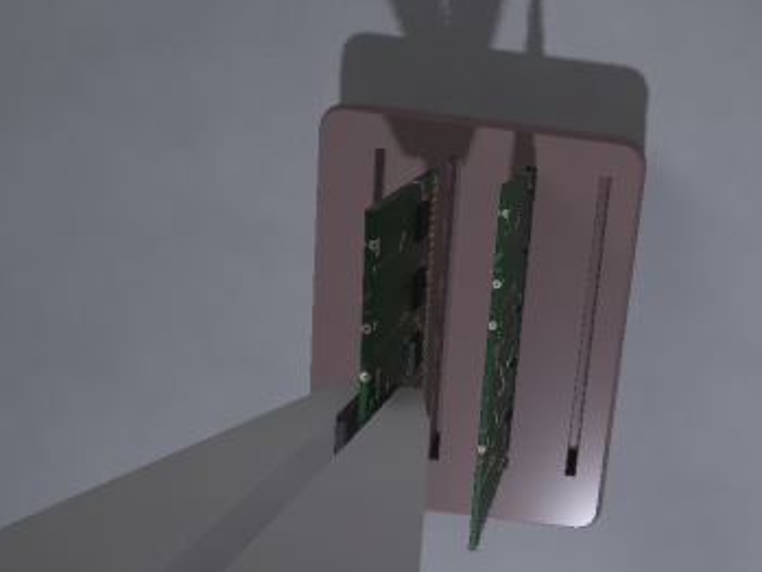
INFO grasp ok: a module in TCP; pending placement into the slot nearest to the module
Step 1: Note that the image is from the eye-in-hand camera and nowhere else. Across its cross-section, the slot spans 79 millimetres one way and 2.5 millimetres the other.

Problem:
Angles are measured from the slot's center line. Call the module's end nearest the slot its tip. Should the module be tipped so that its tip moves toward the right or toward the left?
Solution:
Its tip should move toward the right.

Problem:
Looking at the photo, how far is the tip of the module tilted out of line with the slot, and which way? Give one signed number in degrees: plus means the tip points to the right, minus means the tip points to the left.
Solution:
-2.2°

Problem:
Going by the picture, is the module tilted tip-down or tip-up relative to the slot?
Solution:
tip-up

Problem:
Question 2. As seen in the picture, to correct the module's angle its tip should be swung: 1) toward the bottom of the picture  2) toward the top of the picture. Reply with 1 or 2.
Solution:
1

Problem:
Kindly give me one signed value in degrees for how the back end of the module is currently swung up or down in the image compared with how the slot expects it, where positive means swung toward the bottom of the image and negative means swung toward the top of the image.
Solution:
+4.2°
